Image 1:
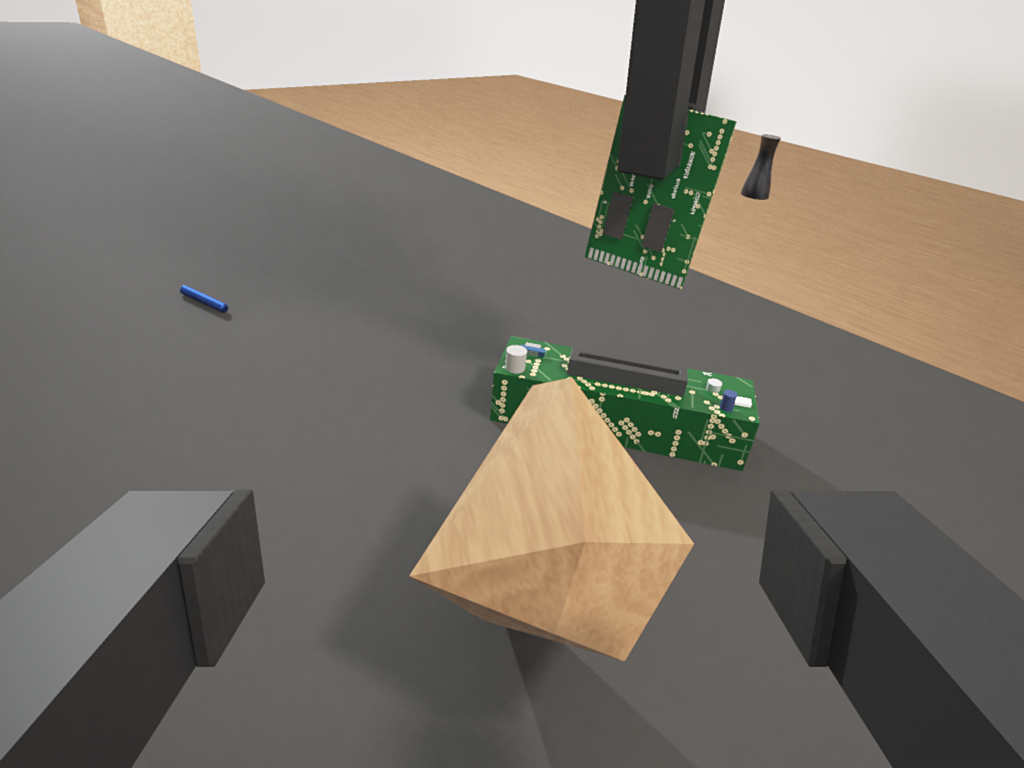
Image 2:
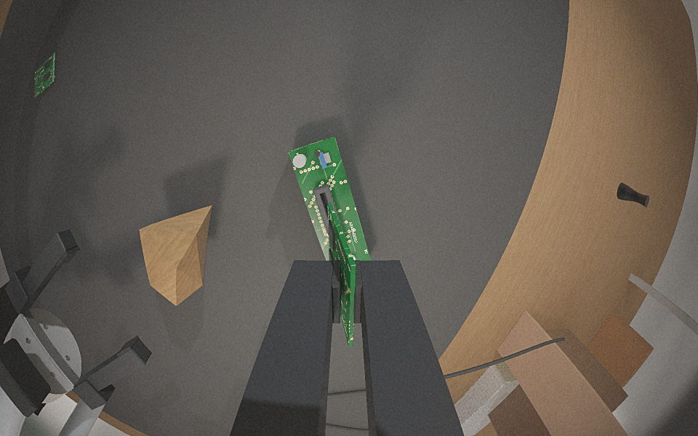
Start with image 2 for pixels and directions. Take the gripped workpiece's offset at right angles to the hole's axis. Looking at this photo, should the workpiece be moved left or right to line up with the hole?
It should be moved right.
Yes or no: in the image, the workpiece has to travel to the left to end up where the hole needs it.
No
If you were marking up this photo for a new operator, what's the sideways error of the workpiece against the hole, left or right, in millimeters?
Left, 1 mm
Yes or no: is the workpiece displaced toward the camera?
Yes
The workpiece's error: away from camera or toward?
Toward the camera.
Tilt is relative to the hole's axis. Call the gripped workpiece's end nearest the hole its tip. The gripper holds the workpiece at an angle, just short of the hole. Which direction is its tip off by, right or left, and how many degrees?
Left, 6 degrees
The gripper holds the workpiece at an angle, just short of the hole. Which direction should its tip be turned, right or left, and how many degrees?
Right, 6 degrees
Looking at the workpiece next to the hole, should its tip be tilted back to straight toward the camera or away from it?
Its tip should be tilted back away from the camera.
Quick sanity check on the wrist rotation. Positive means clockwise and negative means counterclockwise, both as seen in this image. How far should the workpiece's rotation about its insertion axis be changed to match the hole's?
-16°
